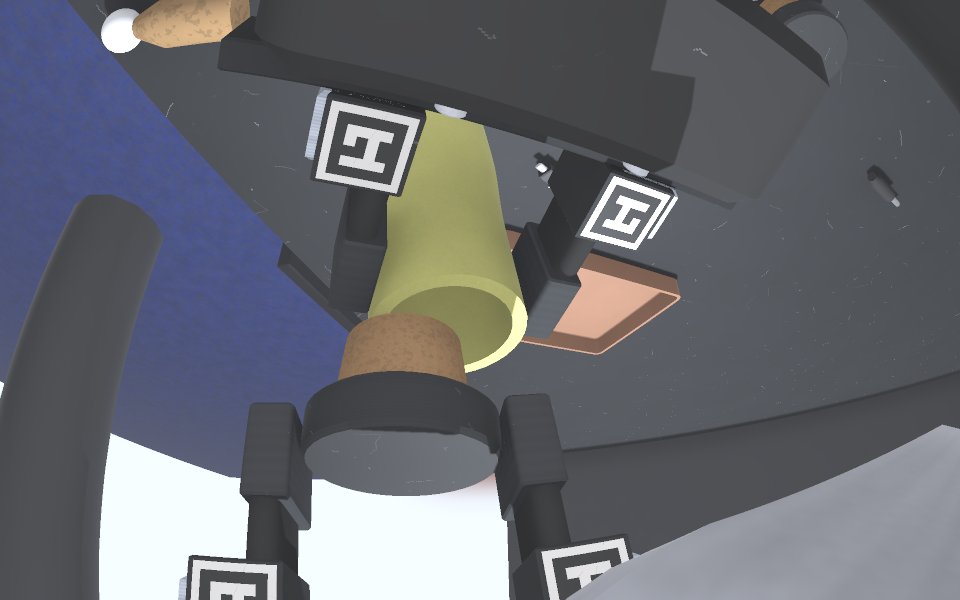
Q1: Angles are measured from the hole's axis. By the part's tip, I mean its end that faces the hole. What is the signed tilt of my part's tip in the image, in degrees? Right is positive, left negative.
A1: 3°

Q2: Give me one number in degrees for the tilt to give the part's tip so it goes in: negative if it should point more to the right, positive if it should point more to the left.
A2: +3°

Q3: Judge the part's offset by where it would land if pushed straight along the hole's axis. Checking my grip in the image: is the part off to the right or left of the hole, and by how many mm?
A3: Left, 10 mm

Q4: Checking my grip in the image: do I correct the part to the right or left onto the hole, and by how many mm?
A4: Right, 10 mm

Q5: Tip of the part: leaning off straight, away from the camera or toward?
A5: Toward

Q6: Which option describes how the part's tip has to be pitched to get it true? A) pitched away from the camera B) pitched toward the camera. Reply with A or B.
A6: A

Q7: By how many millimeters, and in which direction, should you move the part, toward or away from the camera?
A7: 4 mm toward the camera

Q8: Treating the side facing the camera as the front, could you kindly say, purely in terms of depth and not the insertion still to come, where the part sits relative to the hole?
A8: Behind it
